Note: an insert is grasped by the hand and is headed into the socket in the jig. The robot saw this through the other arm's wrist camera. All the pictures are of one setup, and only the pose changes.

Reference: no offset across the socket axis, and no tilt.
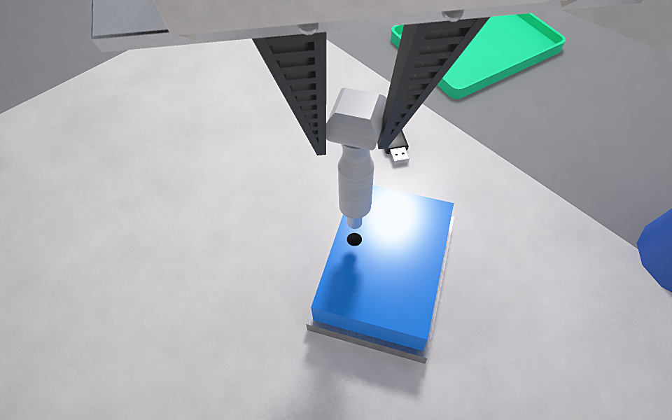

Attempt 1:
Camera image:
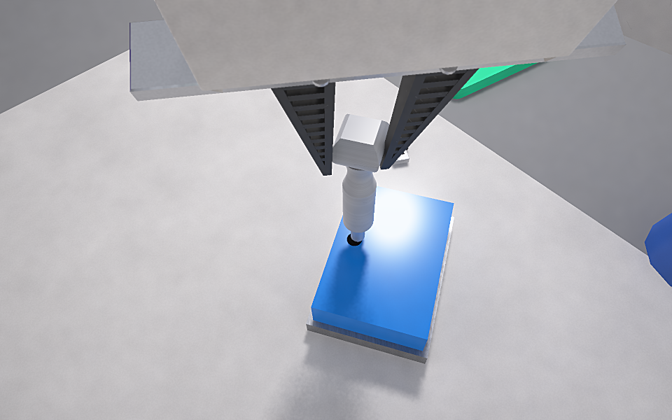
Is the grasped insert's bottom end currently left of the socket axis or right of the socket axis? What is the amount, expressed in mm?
right, 2.0 mm

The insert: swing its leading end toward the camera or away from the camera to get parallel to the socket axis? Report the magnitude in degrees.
0 degrees

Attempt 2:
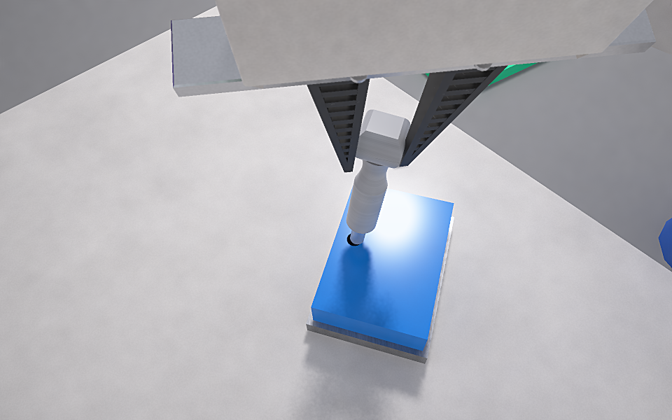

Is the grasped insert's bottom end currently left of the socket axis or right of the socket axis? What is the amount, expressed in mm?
right, 1.5 mm

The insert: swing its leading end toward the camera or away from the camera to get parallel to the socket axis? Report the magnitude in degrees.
away, 4 degrees

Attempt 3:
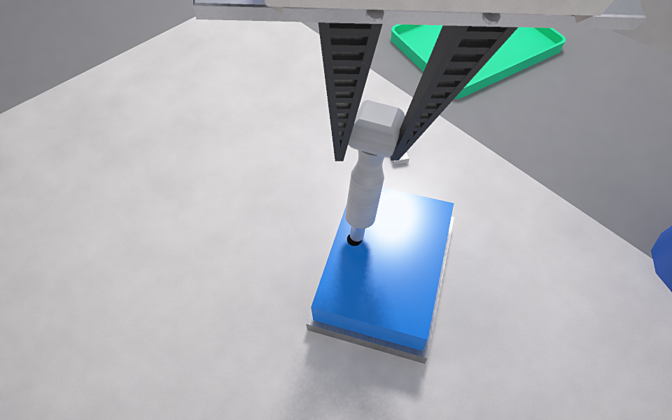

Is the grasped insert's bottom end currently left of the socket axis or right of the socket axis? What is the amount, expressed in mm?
right, 1.3 mm

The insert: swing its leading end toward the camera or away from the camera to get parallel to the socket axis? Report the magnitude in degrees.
away, 7 degrees

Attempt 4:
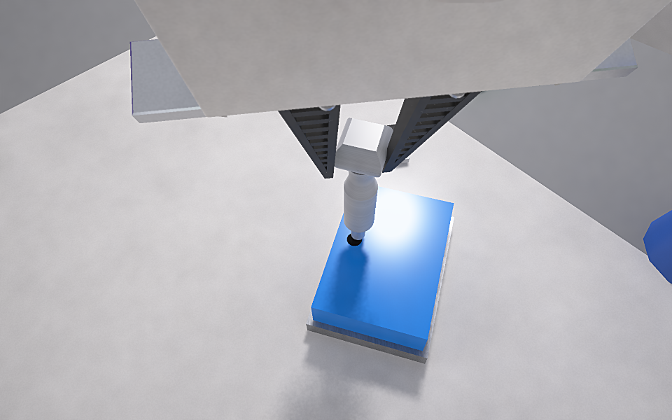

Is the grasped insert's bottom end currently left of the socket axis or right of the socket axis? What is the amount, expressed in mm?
right, 2.1 mm

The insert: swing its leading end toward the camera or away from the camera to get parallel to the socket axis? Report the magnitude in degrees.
toward, 3 degrees

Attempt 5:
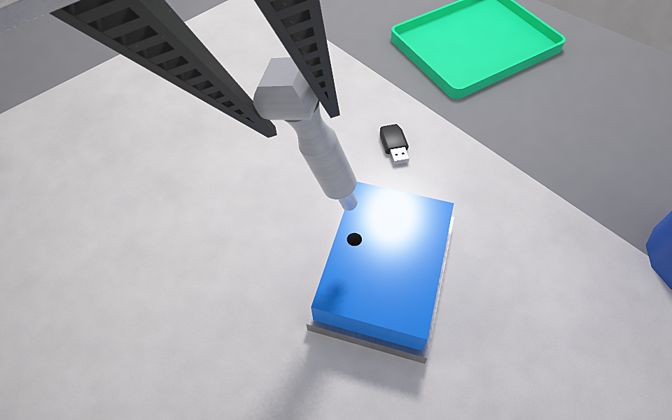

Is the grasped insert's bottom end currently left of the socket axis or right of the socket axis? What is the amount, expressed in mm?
left, 2.7 mm

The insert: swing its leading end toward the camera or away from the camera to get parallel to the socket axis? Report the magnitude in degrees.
toward, 1 degree
